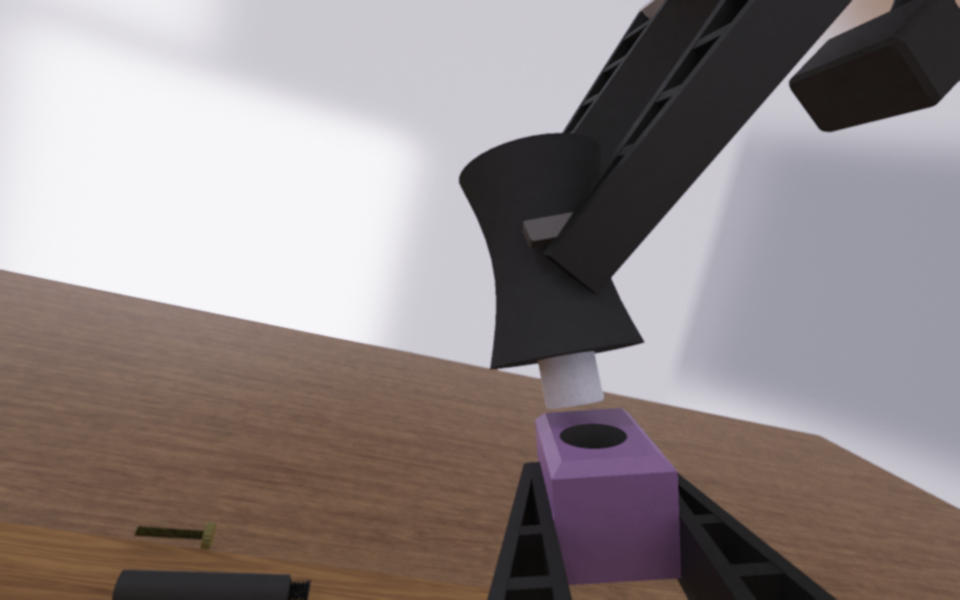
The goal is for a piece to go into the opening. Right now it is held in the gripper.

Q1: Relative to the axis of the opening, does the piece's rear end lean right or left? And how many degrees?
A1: 8° left

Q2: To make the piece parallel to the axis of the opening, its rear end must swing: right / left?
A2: Right

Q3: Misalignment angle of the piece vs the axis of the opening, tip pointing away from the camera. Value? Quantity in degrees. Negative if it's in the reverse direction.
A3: -15

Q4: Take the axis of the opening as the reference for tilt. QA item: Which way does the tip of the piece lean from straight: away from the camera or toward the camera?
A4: The tip leans 15° toward the camera.

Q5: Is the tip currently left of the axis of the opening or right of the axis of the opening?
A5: Left

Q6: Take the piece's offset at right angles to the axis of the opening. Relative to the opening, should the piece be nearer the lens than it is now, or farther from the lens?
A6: Nearer

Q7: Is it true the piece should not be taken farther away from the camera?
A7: Yes

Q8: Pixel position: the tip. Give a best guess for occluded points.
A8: (575,404)

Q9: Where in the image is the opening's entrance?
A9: (592,435)

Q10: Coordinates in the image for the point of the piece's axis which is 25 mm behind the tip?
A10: (554,298)

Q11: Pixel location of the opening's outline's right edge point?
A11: (627,435)

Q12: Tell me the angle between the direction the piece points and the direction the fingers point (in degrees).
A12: 46

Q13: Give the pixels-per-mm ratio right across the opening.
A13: 4.9

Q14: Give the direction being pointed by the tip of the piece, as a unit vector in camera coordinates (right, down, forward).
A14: [0.16, 0.97, -0.18]

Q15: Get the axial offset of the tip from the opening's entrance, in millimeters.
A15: 3

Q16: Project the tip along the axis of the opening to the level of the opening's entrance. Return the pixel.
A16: (575,416)

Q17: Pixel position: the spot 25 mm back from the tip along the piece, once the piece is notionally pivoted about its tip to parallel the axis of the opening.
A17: (569,296)
